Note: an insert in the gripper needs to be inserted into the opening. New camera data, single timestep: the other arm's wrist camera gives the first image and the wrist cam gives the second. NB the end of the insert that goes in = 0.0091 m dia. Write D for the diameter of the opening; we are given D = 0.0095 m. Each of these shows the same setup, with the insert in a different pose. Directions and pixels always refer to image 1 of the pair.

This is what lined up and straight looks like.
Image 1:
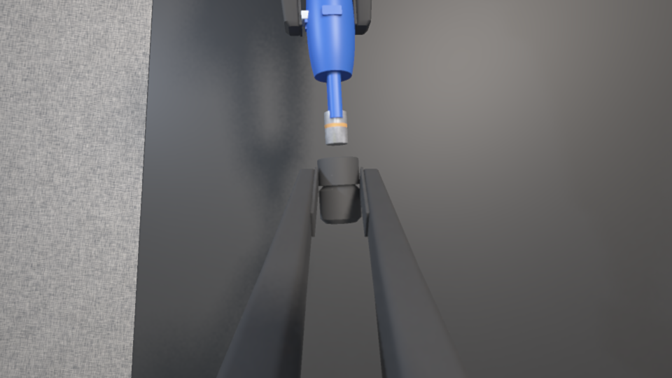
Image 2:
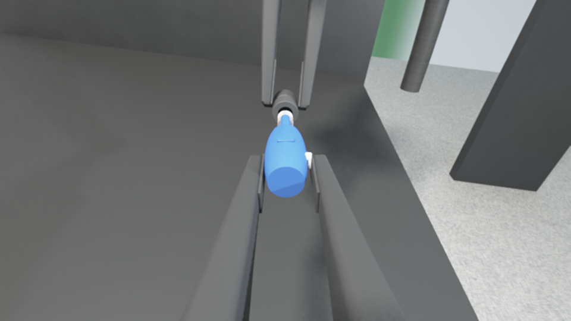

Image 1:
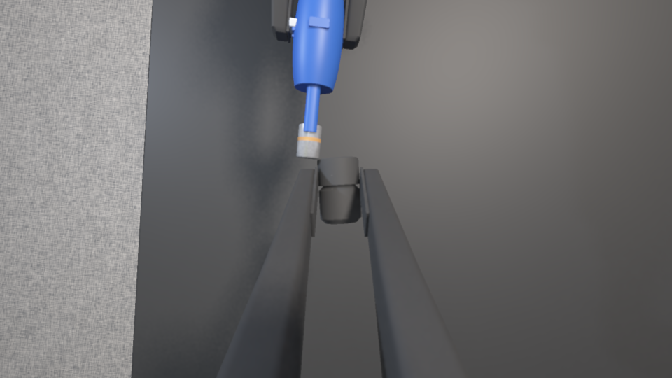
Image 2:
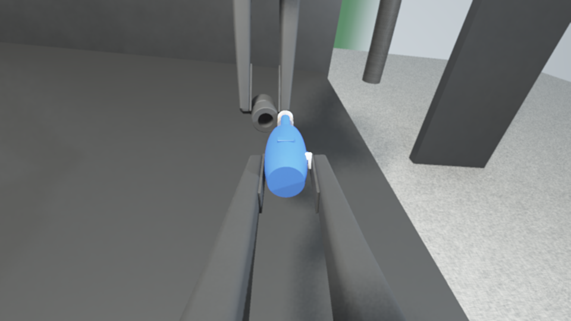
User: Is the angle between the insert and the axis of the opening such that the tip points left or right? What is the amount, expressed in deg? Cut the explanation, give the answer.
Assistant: Left, 8°
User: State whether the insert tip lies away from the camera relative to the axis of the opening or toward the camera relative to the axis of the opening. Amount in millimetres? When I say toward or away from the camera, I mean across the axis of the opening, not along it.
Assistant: Toward, 1.9 mm
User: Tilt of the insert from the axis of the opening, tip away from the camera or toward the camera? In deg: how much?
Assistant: Away, 1°
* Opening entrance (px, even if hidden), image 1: [337, 158]
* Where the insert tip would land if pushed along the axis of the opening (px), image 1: [307, 159]
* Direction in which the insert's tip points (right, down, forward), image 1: [-0.09, 1.00, 0.01]
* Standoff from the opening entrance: 0.8 mm

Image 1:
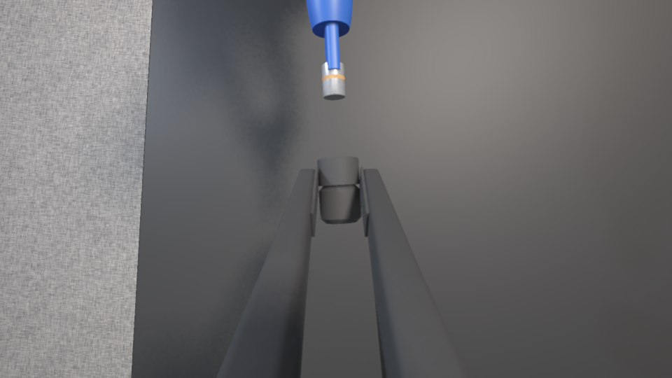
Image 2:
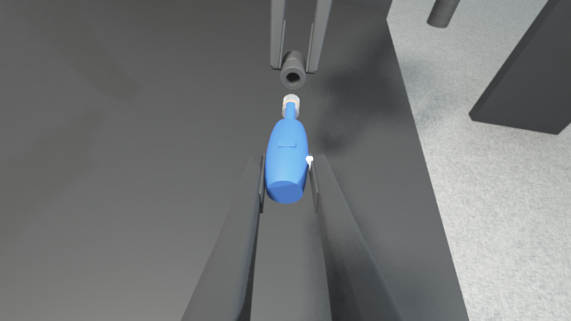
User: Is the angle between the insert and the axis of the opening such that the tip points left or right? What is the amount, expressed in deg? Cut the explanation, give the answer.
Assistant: 0°
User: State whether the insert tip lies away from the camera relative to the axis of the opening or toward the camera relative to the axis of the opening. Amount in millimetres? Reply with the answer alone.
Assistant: 0.0 mm
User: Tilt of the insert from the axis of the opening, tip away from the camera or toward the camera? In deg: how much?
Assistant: 0°
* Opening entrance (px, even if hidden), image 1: [337, 158]
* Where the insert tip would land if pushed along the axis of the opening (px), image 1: [337, 158]
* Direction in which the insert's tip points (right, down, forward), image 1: [0.05, 1.00, 0.00]
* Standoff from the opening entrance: 24.7 mm

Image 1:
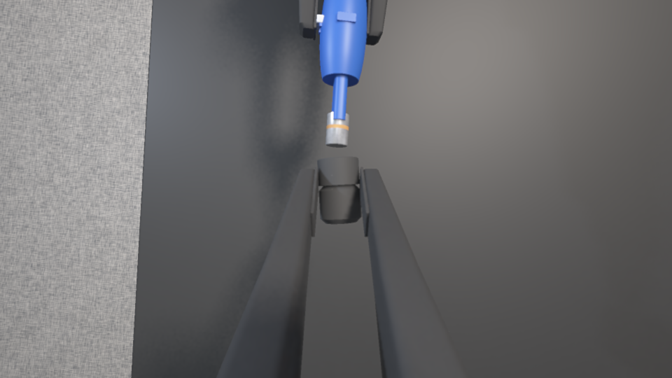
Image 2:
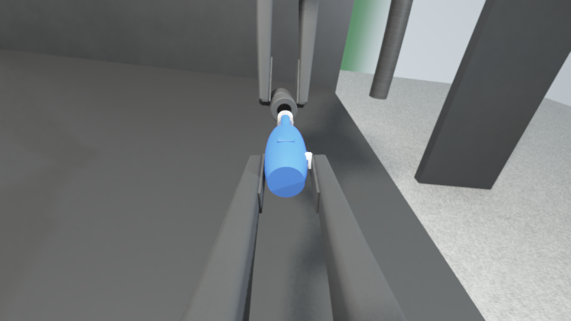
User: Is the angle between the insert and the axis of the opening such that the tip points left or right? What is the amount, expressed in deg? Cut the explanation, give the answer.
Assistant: Left, 7°
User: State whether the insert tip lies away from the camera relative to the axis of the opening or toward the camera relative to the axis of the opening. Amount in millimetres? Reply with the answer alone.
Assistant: Away, 2.3 mm
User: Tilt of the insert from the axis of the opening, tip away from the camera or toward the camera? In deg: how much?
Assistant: Toward, 3°
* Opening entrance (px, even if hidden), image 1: [337, 158]
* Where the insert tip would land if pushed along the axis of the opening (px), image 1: [337, 159]
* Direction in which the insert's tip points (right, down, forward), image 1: [-0.06, 1.00, -0.06]
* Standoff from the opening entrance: 5.6 mm

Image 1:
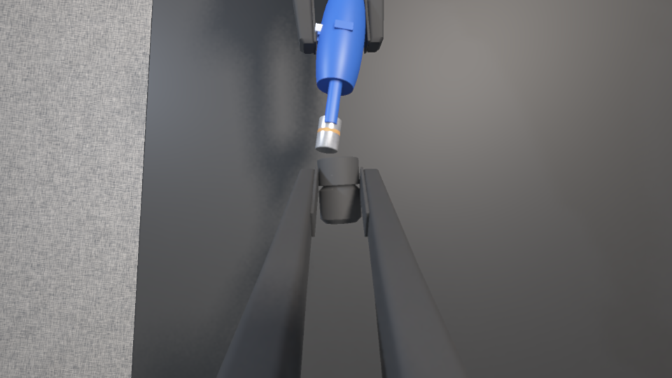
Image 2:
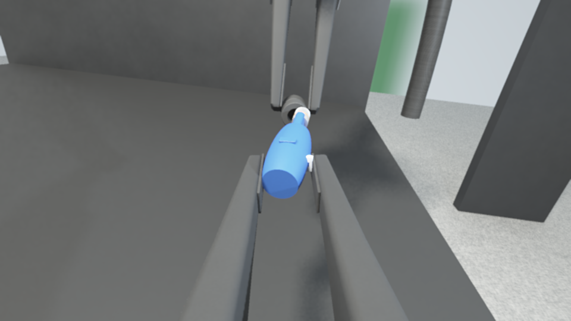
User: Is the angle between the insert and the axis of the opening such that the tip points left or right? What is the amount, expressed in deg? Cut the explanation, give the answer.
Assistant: Left, 10°
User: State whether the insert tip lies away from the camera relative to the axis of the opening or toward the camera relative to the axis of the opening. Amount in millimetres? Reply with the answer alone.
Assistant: Toward, 2.5 mm
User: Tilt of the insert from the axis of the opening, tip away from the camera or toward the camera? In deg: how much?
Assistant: Toward, 11°
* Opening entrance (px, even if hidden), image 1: [337, 158]
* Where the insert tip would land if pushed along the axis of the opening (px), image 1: [326, 158]
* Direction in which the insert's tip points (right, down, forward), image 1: [-0.12, 0.97, -0.19]
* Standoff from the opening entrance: 3.3 mm
